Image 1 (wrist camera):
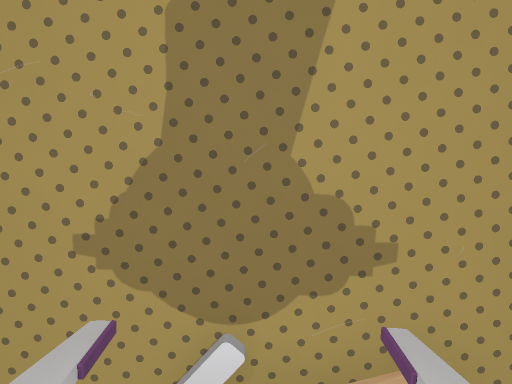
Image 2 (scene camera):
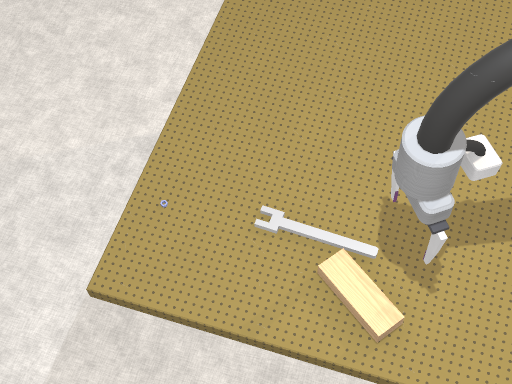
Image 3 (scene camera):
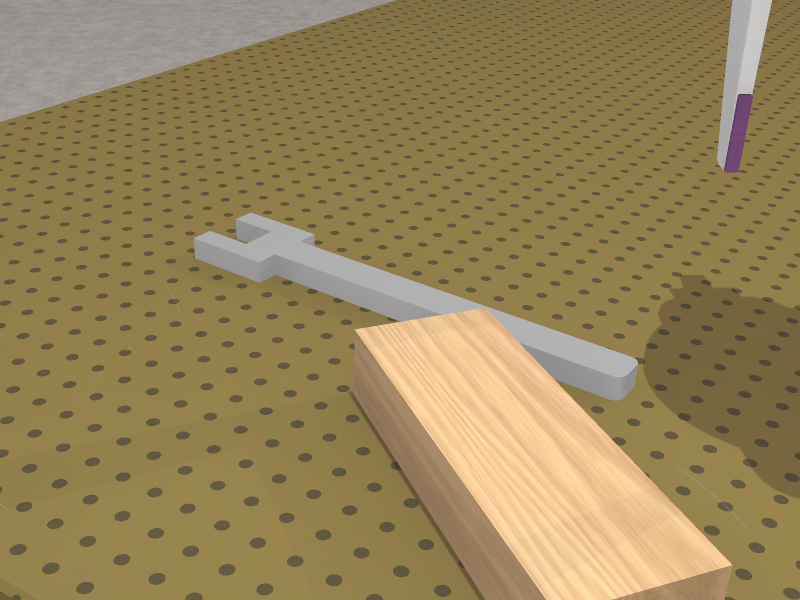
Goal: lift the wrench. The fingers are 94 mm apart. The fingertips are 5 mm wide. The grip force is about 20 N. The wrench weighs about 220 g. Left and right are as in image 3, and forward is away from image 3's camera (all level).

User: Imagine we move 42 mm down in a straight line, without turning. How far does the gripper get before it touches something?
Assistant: All the way
